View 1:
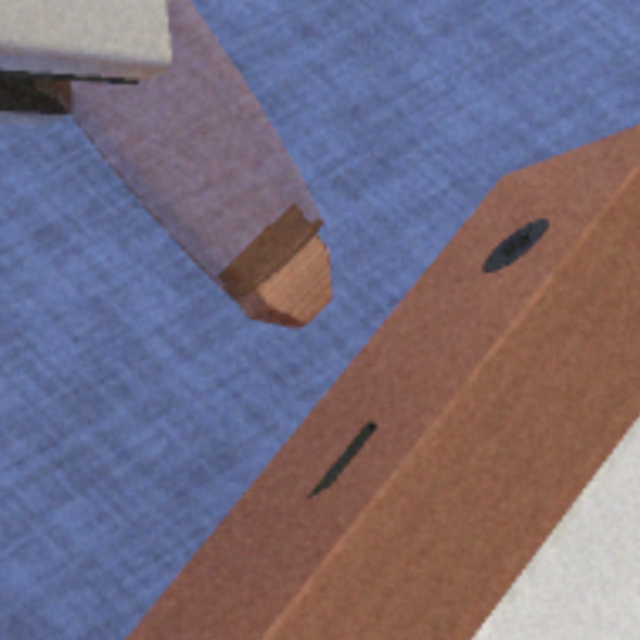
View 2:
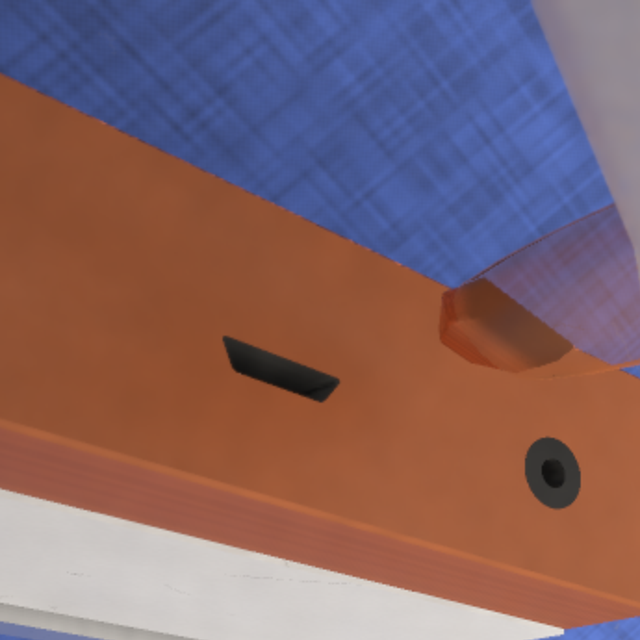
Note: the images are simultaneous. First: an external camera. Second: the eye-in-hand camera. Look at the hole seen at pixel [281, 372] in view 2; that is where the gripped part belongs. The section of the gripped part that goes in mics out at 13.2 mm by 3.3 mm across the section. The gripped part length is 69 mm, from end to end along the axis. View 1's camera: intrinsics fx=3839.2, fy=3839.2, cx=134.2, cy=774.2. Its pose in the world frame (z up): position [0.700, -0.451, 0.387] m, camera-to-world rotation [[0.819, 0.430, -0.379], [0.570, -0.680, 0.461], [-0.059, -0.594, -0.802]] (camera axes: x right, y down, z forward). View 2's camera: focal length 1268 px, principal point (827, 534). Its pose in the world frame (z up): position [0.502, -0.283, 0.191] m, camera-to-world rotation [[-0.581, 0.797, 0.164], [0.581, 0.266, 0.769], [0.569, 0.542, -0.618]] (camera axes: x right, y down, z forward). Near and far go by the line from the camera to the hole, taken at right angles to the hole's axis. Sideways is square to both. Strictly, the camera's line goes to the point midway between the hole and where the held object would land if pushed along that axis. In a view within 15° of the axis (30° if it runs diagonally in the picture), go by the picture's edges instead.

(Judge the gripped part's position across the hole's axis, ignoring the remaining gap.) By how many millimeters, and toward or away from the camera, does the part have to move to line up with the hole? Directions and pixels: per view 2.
12.9 mm toward the camera.
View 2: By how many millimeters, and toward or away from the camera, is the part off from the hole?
12.9 mm away from the camera.
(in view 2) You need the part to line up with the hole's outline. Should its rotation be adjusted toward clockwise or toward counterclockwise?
It should be adjusted toward counterclockwise.
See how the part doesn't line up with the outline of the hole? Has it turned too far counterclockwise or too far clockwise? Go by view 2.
clockwise
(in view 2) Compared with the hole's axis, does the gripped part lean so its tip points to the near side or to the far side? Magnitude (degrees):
near side, 2 degrees
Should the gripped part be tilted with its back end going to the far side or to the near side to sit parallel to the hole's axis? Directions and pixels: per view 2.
near side
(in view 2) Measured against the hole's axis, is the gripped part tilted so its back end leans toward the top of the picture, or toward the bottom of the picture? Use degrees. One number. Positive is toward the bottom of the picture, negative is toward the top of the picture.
2
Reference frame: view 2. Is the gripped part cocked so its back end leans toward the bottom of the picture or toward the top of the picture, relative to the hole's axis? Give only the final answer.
down
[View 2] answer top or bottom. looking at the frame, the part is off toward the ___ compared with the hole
bottom
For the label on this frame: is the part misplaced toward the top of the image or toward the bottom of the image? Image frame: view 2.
Bottom
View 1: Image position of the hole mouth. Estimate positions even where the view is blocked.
(345, 458)
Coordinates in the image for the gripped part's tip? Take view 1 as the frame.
(316, 312)
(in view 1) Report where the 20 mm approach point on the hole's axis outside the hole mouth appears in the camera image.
(235, 322)
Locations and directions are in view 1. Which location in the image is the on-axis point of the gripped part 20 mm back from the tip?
(212, 170)
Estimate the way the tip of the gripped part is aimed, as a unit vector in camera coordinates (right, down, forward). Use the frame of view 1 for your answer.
[0.59, 0.75, 0.31]
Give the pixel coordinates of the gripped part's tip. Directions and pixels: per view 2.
(457, 347)
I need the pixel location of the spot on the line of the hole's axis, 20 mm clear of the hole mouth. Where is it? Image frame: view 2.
(397, 323)
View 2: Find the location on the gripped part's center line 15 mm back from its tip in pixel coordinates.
(556, 314)
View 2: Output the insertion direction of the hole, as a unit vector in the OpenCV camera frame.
[-0.80, 0.16, 0.57]
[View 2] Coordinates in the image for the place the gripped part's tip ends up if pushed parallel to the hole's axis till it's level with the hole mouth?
(391, 373)
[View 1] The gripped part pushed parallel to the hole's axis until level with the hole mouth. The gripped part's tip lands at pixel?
(379, 391)
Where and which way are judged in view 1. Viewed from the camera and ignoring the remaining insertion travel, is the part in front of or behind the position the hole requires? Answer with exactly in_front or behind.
behind
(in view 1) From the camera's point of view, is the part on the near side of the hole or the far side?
The far side.
